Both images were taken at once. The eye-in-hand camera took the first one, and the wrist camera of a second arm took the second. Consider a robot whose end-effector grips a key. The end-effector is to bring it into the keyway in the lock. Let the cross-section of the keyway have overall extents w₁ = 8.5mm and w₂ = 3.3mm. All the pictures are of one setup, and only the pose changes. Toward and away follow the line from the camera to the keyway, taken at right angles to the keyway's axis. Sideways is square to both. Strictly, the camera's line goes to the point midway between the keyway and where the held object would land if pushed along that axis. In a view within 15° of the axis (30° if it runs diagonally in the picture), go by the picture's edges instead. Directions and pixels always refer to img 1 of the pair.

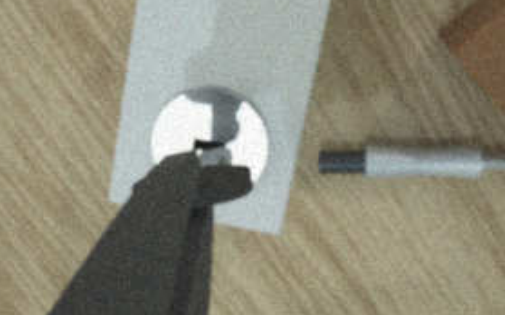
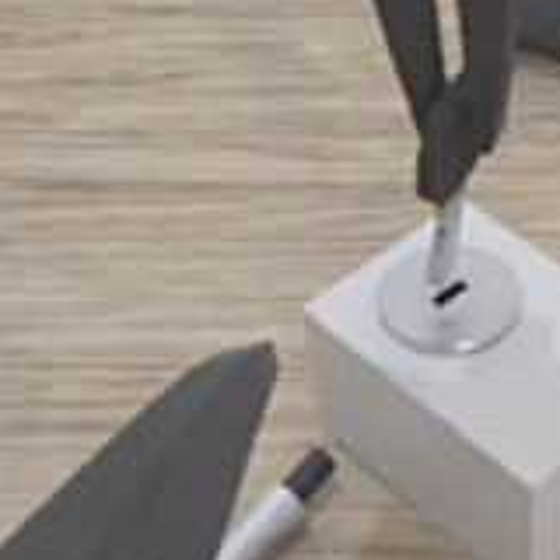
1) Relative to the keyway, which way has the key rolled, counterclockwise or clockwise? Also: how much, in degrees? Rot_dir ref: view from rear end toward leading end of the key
Counterclockwise, 18°

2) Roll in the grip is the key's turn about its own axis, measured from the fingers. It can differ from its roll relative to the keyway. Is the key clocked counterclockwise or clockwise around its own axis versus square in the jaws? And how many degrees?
Clockwise, 6°

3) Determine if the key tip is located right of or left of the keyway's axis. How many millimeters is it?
Right, 3.2 mm

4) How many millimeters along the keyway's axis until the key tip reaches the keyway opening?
5.5 mm

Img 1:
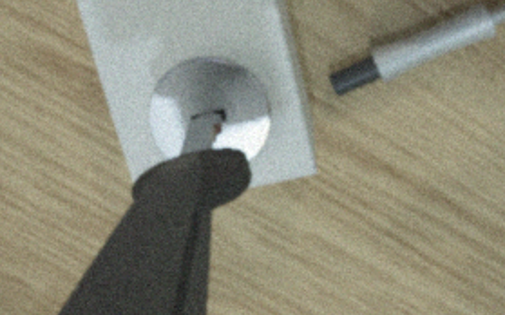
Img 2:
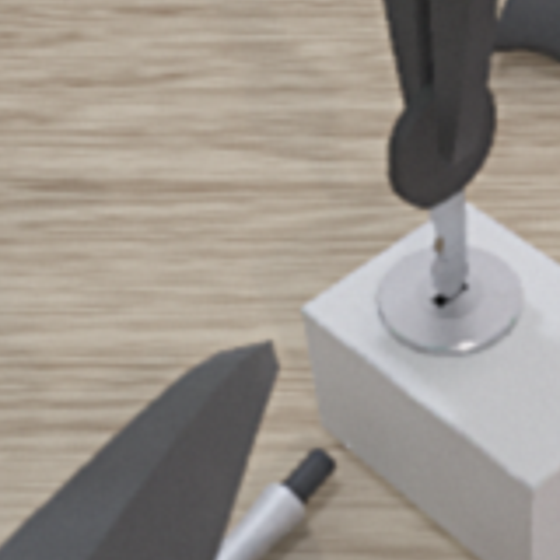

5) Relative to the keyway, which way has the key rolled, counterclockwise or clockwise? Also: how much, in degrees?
0°

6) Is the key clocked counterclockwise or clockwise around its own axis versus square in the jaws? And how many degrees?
0°

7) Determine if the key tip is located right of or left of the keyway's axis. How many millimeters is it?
0.0 mm

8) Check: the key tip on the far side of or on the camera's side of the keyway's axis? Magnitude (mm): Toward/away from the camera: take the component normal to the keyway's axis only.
0.0 mm

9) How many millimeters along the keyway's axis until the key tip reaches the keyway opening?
0.4 mm
